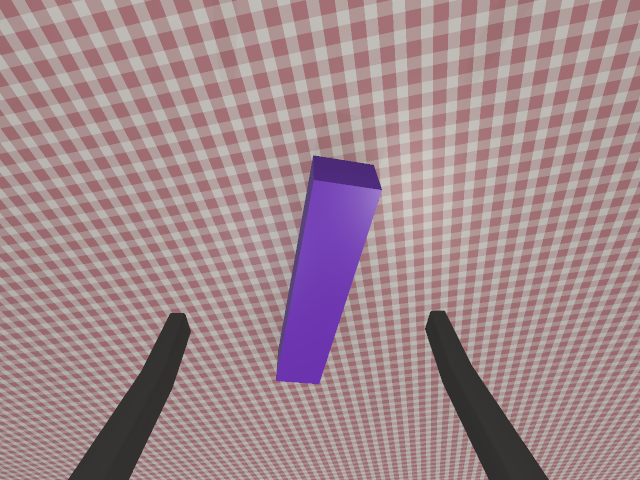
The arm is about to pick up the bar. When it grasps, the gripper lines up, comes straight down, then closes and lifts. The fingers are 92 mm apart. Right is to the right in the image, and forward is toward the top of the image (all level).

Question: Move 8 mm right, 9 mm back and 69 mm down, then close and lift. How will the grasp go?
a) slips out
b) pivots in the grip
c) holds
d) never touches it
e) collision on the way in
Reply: c

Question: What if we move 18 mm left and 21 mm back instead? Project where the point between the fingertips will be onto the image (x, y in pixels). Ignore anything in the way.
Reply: (266, 356)

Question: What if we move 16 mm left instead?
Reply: (266, 323)

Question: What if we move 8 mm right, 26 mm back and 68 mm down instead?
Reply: (323, 258)

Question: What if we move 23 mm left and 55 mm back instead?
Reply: (263, 398)

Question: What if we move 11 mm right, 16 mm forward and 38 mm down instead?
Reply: (333, 229)

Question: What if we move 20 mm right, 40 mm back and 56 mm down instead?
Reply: (344, 289)

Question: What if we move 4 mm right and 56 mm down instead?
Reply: (317, 235)

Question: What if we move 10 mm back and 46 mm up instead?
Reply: (310, 465)
